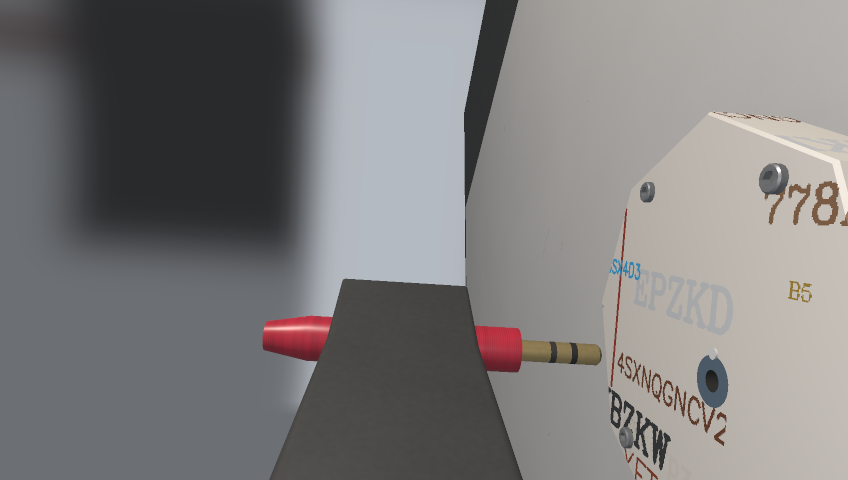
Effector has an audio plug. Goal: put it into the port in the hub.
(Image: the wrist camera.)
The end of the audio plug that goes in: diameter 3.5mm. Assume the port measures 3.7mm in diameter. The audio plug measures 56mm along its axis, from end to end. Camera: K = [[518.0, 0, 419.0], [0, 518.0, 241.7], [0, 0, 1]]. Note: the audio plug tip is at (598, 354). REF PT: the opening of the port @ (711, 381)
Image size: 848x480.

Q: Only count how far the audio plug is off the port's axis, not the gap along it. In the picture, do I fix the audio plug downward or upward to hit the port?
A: Fix it downward in the picture.
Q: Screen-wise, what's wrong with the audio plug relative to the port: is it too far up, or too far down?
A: It's too far up on the screen.
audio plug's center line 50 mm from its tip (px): (301, 337)
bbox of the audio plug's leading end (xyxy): [596, 347, 601, 362]
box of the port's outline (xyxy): [705, 369, 718, 392]
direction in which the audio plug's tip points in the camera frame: [1.00, 0.07, 0.04]
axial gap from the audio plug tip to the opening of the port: 19.4 mm
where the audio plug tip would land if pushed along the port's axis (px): (710, 361)
